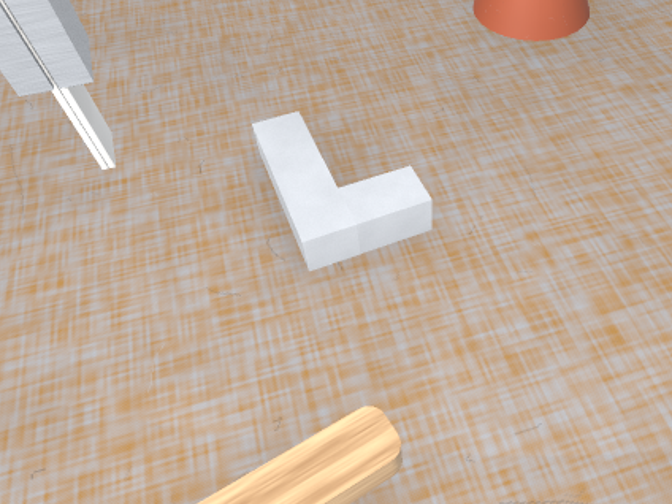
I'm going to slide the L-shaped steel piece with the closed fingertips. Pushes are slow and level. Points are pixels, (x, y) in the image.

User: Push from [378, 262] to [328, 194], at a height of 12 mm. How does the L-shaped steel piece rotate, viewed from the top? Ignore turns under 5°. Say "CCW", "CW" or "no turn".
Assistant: no turn
